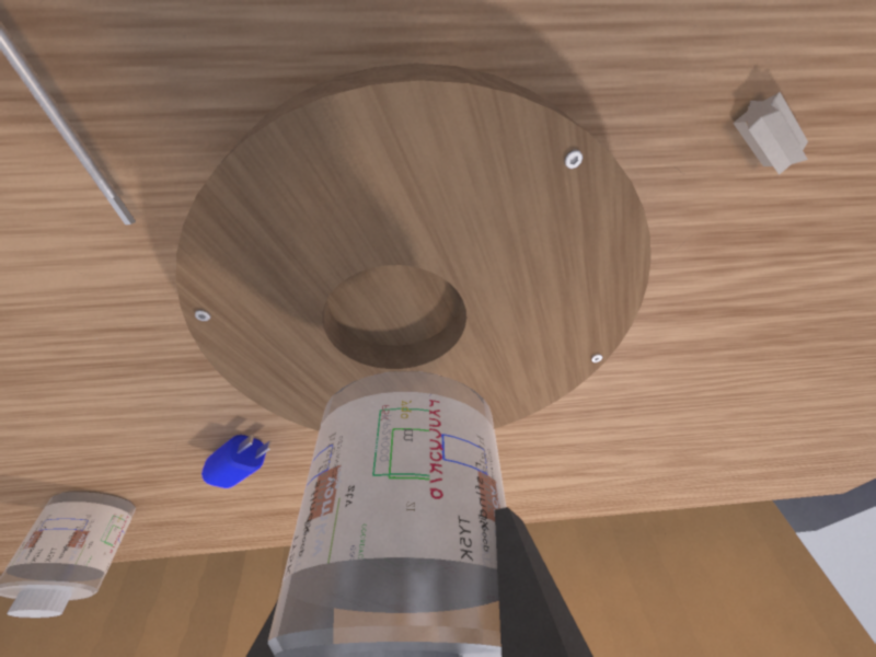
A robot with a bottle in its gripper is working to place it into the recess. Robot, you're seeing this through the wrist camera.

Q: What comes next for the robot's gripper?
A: Swing the bottle's tail end 4 deg to the right, pivoting on its leading end. Move the bottle 4 mm to the left and 7 mm nearer to the camera. Then slide it straight in.
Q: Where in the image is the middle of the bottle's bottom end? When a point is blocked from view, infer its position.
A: x=408, y=420
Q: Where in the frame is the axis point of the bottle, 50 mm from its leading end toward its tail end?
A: x=402, y=587
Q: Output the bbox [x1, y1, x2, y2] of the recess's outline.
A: [322, 265, 466, 368]
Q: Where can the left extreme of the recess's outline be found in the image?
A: x=323, y=326
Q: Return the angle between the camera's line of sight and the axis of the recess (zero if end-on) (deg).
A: 44 deg
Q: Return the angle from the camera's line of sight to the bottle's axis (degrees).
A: 58 deg
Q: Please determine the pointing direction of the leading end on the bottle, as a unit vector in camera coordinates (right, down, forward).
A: [-0.01, -0.68, 0.73]
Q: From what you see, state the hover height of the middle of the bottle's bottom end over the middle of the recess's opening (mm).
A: 43 mm
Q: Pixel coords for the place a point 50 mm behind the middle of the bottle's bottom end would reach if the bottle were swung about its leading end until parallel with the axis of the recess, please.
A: x=416, y=588
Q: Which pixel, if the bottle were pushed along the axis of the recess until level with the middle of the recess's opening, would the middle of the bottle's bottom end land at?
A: x=404, y=335
